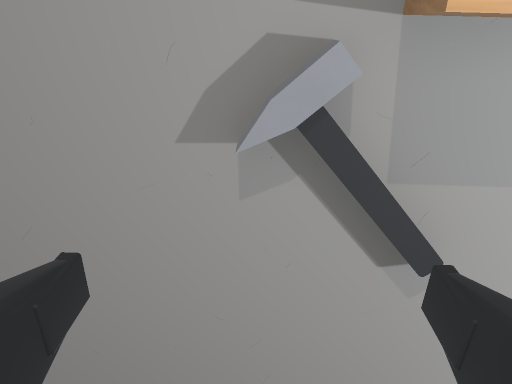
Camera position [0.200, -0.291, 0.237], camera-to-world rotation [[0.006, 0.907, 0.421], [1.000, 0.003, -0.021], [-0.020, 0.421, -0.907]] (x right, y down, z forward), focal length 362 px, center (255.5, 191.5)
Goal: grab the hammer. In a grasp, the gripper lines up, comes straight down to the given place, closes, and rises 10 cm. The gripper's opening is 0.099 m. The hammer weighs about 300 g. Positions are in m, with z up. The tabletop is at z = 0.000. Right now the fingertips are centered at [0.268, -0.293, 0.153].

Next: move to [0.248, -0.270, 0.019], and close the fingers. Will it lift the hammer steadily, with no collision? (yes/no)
yes

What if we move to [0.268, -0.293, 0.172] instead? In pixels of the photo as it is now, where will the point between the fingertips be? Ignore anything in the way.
[254, 332]

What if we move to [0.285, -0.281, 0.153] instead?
[294, 325]

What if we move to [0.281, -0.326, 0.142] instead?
[158, 290]

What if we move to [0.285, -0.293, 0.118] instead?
[257, 259]

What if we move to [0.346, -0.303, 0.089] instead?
[240, 320]

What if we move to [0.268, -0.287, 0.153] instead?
[278, 281]

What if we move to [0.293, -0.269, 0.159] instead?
[335, 359]
